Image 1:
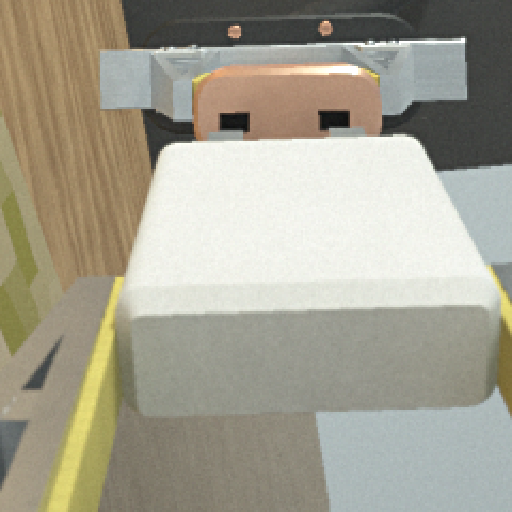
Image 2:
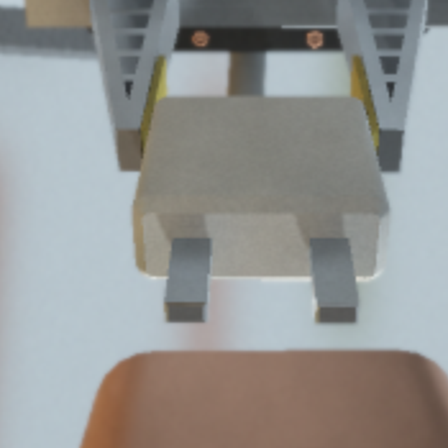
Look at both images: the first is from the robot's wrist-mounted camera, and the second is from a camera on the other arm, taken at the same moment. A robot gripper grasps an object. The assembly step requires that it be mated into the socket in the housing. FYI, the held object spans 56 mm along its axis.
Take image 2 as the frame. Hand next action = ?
Tilt the object's rear end 2° to the left and 16° away from the viewer, pivoting on its tip. Then guide it straight in.
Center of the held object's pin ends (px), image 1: (285, 138)
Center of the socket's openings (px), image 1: (283, 121)
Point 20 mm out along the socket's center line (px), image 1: (285, 134)
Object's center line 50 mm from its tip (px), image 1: (306, 321)
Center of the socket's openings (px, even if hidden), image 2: (268, 407)
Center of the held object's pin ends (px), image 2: (261, 315)
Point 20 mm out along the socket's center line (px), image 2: (262, 330)
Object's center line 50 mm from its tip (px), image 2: (259, 144)
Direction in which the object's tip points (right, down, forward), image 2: [-0.02, 0.48, -0.88]
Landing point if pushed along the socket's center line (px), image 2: (268, 407)
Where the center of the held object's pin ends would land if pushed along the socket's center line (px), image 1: (283, 121)
